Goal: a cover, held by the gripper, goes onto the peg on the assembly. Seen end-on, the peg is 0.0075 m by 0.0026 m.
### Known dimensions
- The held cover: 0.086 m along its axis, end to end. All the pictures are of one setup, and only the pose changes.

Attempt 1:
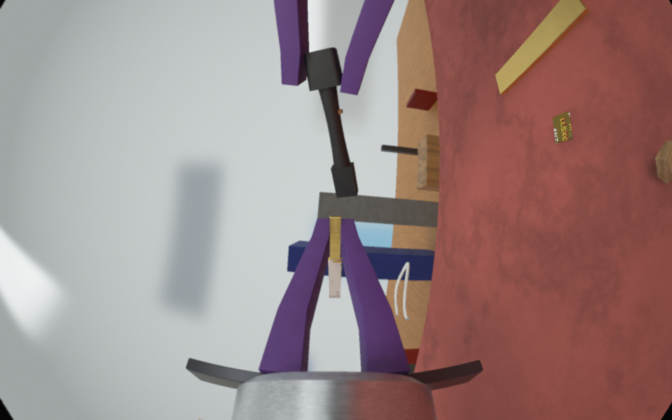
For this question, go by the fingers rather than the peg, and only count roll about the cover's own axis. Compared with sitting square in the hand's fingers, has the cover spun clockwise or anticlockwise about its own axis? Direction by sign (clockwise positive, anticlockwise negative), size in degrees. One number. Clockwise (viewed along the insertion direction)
+1

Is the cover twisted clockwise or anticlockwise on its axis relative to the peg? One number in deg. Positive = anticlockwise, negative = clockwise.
-9

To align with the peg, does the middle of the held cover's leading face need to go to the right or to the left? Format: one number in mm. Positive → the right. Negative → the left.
-7.5

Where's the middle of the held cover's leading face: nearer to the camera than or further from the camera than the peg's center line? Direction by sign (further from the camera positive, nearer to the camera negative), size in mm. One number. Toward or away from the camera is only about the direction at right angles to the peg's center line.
-0.3

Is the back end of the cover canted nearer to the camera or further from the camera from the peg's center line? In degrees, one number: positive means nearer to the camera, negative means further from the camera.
-8

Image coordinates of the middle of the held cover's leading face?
[347, 194]

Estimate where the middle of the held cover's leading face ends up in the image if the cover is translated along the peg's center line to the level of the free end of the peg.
[346, 217]

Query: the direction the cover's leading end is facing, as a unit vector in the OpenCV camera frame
[0.18, 0.88, 0.45]

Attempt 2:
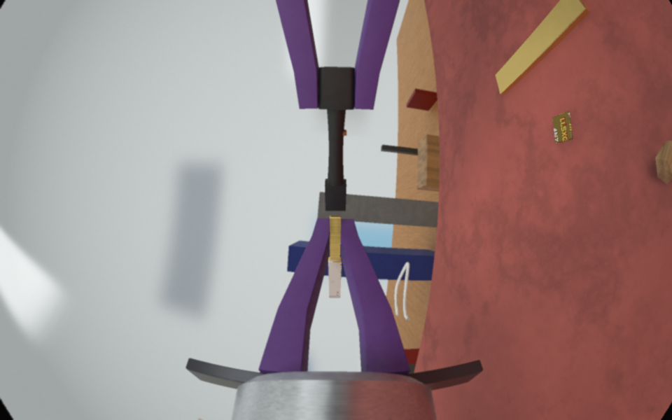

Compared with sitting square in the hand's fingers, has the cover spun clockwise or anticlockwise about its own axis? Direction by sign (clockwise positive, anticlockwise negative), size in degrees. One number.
0

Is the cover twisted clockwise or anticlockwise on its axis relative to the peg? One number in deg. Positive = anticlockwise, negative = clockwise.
0

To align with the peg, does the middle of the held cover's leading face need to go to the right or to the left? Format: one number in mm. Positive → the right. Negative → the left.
0.0

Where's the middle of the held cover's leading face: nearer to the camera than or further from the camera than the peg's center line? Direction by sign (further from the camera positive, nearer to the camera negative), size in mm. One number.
0.0

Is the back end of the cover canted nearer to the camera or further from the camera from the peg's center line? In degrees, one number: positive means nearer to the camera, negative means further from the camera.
0

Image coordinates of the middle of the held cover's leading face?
[335, 207]

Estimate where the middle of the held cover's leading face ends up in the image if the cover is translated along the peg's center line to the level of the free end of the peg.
[335, 216]

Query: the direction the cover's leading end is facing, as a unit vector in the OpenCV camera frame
[-0.01, 0.81, 0.58]

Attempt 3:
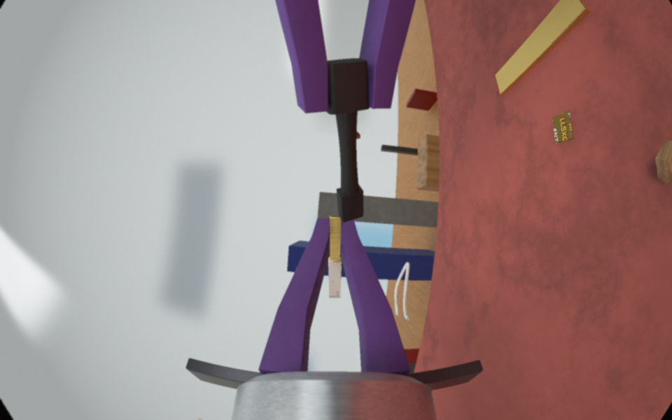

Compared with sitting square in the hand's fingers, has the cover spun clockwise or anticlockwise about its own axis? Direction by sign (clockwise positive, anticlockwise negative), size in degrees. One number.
0

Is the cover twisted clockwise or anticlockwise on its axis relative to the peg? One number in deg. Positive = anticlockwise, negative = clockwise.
+19

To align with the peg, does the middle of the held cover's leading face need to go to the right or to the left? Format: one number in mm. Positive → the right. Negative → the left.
-9.6

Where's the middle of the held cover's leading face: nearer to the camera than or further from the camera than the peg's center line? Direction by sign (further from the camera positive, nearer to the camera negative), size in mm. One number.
-14.0

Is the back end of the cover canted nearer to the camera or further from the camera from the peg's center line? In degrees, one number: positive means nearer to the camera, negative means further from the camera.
+6

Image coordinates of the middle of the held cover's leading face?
[350, 215]

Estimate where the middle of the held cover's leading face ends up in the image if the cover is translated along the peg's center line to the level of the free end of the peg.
[349, 231]

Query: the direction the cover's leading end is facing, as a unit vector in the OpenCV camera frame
[0.06, 0.75, 0.66]

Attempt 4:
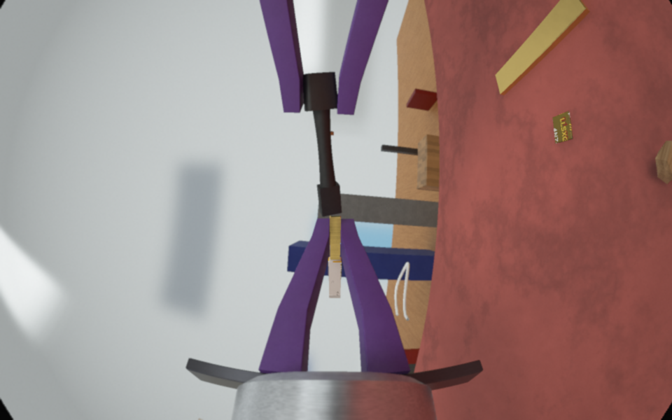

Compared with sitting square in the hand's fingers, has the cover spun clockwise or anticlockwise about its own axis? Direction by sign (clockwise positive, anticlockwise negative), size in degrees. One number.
-16

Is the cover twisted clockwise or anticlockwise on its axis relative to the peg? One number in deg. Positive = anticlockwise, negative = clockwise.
+17

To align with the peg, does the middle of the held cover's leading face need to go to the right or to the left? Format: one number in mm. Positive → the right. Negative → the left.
+3.1

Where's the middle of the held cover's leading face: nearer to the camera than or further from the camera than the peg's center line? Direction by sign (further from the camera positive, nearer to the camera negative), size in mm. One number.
-1.9

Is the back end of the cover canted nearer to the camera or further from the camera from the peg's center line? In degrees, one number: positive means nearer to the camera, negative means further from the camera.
-11

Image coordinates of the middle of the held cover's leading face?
[330, 212]

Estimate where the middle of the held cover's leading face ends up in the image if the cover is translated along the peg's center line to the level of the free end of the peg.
[330, 218]

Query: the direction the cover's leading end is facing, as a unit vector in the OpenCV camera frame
[0.07, 0.91, 0.41]

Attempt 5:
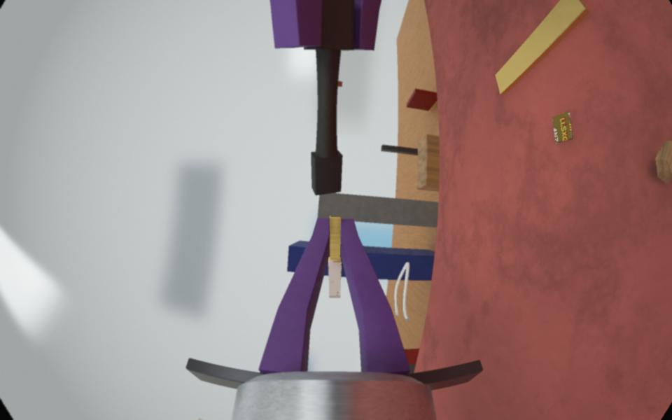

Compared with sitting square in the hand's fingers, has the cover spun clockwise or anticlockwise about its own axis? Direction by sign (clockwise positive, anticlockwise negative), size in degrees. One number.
+24

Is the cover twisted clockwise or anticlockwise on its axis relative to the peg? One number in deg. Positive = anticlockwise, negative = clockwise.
+18

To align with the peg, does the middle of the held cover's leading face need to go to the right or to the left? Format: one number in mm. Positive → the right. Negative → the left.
+5.1

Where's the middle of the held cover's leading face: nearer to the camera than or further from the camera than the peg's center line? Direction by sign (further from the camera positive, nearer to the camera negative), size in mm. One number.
-25.8

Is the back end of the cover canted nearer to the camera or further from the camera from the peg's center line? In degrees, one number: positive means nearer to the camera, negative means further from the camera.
-1

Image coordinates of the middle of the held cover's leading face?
[326, 189]

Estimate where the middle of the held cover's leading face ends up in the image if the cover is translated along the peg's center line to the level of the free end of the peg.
[327, 244]

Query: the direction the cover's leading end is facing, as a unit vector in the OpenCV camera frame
[-0.03, 0.83, 0.56]

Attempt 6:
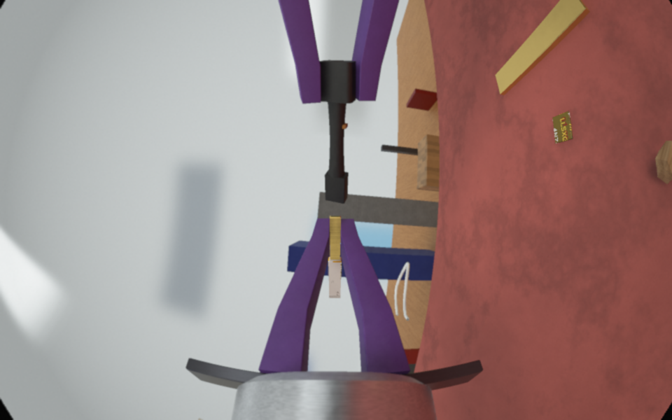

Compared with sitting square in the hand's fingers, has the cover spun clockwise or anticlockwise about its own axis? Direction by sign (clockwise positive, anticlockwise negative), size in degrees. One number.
+30

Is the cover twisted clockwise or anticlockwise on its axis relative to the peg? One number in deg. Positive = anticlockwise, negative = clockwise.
-18

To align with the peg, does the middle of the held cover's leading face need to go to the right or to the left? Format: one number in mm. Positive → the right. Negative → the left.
-0.6

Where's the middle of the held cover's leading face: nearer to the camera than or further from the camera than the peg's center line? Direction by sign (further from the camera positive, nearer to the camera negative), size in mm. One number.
+5.2

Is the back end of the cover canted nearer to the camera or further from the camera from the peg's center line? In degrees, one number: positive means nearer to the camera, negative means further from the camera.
+2

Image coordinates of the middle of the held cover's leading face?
[336, 198]

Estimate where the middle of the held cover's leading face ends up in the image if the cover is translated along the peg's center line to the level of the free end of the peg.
[336, 211]

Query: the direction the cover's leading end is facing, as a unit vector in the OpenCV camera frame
[-0.01, 0.79, 0.61]

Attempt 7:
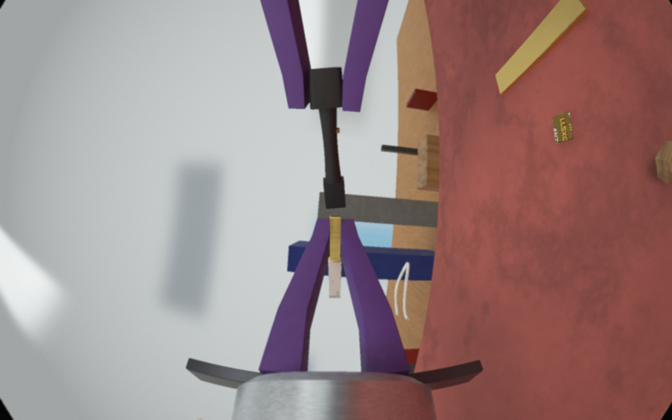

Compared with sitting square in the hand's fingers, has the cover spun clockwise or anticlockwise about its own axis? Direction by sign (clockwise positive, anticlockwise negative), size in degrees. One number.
-11

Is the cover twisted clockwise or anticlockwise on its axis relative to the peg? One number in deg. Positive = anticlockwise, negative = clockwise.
+3

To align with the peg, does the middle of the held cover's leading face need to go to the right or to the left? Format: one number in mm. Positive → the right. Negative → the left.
0.0

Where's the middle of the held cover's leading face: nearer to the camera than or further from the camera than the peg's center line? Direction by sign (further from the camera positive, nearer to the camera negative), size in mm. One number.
+3.3

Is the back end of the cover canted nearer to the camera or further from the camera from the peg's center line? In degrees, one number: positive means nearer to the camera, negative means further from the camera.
-1

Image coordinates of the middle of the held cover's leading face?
[335, 205]

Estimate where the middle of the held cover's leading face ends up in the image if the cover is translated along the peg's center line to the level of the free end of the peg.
[335, 213]

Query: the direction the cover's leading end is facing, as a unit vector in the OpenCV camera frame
[0.06, 0.82, 0.57]
